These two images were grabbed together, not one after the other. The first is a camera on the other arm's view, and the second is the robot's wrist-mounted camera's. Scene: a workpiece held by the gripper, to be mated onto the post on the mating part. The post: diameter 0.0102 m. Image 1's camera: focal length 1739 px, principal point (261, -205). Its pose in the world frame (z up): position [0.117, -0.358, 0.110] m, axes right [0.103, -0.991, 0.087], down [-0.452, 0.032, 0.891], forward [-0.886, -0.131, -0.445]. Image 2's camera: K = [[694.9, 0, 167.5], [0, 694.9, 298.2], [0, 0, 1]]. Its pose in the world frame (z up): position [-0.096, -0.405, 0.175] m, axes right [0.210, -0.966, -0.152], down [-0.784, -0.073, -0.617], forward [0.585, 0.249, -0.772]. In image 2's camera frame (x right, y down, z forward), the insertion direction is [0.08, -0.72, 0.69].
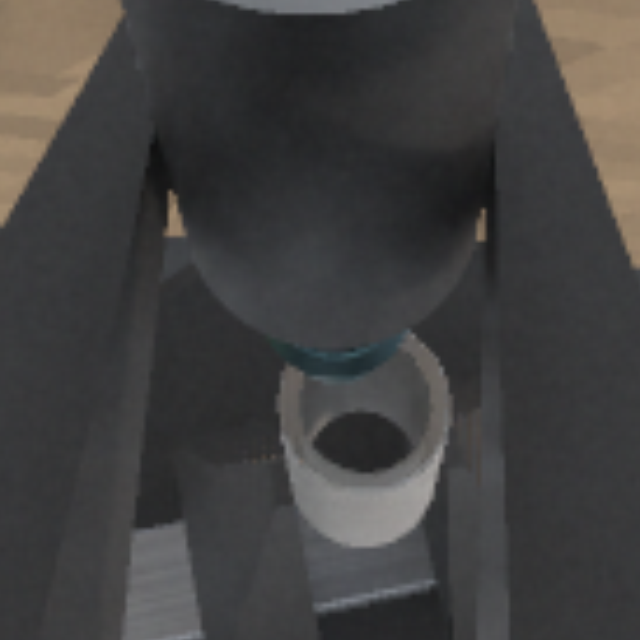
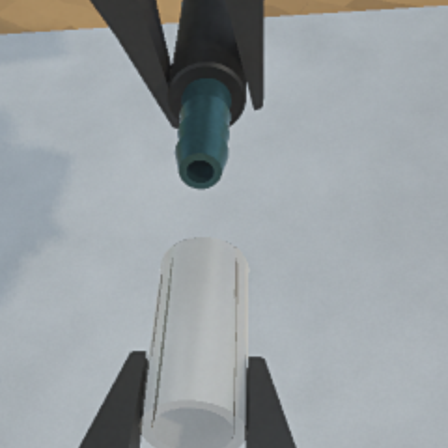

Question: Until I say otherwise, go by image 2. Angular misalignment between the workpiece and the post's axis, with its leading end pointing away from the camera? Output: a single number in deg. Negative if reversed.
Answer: -1
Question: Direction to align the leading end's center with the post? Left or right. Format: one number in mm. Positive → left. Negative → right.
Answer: 2.0
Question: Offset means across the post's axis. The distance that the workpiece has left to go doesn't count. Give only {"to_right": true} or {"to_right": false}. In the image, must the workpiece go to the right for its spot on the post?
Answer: {"to_right": false}
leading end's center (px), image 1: (364, 402)
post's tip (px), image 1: (336, 323)
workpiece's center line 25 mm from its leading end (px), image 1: (362, 460)
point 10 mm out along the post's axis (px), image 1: (338, 360)
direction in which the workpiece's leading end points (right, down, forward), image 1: [-0.04, -0.51, -0.86]
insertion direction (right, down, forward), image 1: [-0.05, -0.53, -0.85]
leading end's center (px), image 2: (204, 268)
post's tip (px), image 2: (200, 171)
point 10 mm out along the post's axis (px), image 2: (197, 206)
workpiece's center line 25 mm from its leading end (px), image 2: (194, 401)
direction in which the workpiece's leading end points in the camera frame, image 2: [0.09, -0.73, 0.67]
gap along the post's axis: 25.3 mm
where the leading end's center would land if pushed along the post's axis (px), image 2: (211, 172)
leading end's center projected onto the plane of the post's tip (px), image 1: (364, 316)
